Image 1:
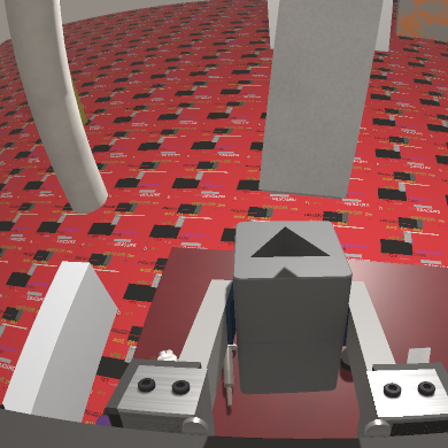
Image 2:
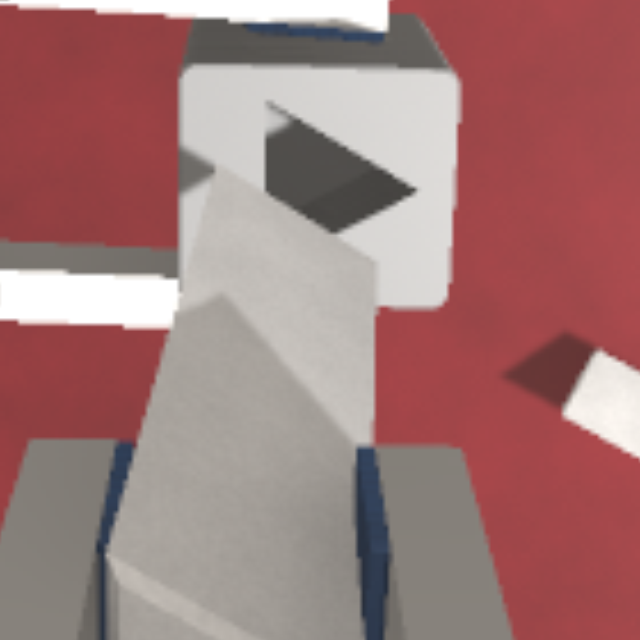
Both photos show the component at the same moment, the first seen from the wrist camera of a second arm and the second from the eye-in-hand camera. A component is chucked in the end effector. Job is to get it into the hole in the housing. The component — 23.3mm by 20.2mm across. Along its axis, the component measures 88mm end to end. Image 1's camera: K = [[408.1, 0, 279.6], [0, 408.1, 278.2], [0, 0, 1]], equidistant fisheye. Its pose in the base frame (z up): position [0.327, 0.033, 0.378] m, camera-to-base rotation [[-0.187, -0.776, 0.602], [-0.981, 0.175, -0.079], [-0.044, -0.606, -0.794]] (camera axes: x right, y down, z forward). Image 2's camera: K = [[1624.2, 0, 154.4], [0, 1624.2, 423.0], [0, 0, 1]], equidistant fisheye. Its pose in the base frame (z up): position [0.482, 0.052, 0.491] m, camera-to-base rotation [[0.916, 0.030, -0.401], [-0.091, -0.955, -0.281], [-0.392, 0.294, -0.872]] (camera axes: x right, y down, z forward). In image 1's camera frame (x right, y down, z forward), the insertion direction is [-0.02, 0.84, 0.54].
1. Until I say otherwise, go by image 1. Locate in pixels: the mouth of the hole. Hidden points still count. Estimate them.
(288, 245)
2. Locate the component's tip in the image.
(300, 186)
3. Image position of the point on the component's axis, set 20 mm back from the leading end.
(310, 118)
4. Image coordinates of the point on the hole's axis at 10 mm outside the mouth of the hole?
(289, 216)
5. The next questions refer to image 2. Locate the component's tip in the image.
(268, 250)
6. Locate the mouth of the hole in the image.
(316, 188)
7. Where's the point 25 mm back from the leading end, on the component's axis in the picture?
(253, 338)
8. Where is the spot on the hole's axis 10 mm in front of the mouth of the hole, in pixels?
(319, 208)
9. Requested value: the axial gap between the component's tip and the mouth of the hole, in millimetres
22.2
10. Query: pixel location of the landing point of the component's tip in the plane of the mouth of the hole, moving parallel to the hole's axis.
(267, 202)
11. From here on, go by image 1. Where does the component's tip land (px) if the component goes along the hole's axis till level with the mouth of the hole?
(297, 255)
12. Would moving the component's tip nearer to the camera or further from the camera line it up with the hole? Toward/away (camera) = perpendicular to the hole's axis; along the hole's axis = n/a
further
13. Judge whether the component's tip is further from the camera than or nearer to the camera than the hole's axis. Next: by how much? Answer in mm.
6.4 mm nearer
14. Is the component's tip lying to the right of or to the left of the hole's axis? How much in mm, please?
2.9 mm right
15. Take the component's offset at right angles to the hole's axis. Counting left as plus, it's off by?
-2.9 mm
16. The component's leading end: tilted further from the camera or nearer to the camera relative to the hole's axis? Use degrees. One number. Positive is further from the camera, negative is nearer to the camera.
4
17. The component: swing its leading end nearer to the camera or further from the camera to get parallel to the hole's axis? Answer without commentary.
nearer
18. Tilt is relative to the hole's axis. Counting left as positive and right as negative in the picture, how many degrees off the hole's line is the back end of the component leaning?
-6°
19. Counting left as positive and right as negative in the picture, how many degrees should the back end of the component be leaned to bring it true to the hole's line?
6°
